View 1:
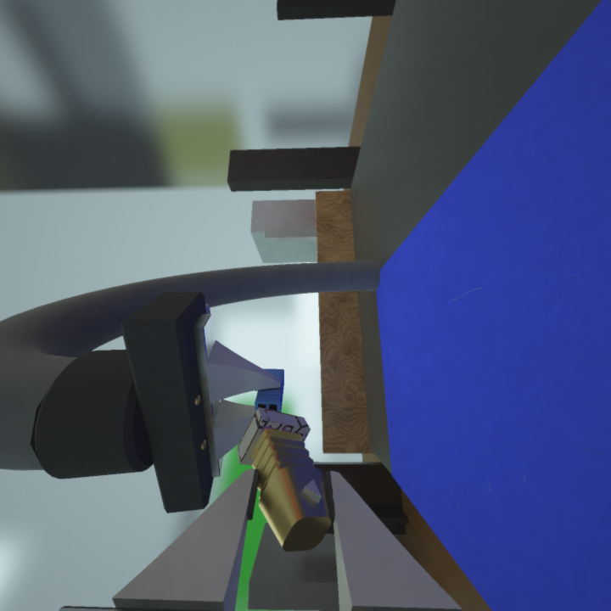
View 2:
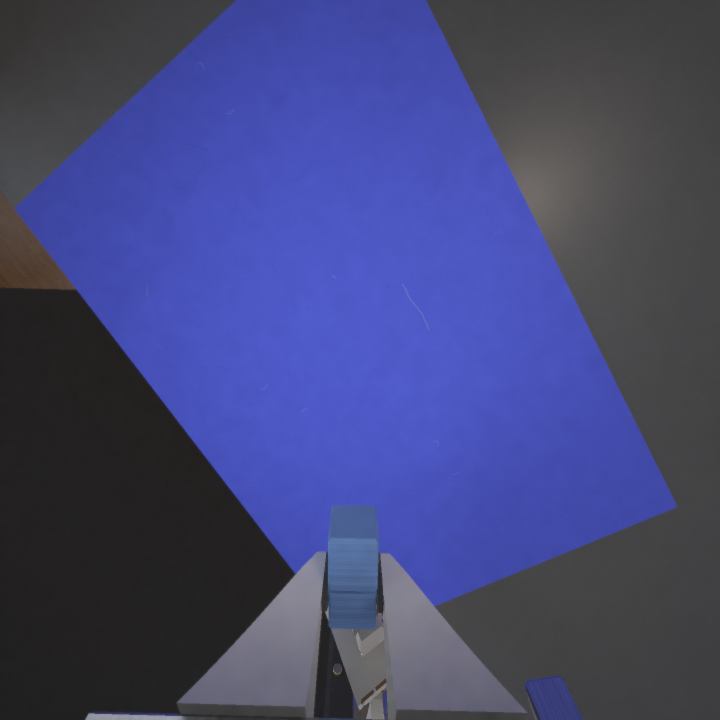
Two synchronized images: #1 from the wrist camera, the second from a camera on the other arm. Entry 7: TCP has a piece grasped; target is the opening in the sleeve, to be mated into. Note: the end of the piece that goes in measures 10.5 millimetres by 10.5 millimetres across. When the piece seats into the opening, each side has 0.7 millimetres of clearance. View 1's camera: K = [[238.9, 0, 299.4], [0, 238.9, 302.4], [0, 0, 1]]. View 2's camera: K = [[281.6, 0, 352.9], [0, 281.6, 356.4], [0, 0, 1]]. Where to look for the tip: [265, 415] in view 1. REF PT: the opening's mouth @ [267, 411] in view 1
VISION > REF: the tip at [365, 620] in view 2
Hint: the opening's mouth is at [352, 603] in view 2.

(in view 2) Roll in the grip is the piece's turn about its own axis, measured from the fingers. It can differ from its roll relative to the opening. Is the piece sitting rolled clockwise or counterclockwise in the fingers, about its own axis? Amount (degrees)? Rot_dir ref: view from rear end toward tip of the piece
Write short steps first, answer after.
Across its tip, its midline runs from [355, 627] to [375, 613]
Square in the fingers, that would run from [354, 620] to [376, 619]
So it's rolled about 27° clockwise
Final answer: clockwise, 27°
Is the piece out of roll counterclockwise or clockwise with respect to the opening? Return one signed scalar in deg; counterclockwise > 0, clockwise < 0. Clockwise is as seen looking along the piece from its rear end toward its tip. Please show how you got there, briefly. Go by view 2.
Across its tip, its midline runs from [355, 627] to [375, 613]
Matched to the opening, that would run from [354, 620] to [376, 620]
So it's rolled about 28° clockwise
Final answer: -28
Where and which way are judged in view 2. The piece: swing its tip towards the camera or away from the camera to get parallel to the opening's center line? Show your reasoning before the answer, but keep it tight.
Tip at [365, 620]
50 mm back along its center line: [371, 653]
If it were straight, that would be at [362, 716]
The difference has a component of 57.2 px away from the camera
At about 3.08 px/mm, that's 57.2 / 3.08 = 18.6 mm
Its rear end leans asin(18.6 / 50) = 22° that way, so its tip points towards the camera
Final answer: away
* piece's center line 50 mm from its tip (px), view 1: [294, 497]
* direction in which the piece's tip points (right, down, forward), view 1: [-0.36, -0.25, 0.90]
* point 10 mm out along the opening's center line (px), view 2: [352, 624]
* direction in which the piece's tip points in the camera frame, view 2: [-0.08, -0.83, -0.56]
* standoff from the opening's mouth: 7.7 mm
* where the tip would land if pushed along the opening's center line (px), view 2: [366, 603]
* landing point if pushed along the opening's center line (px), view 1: [267, 405]
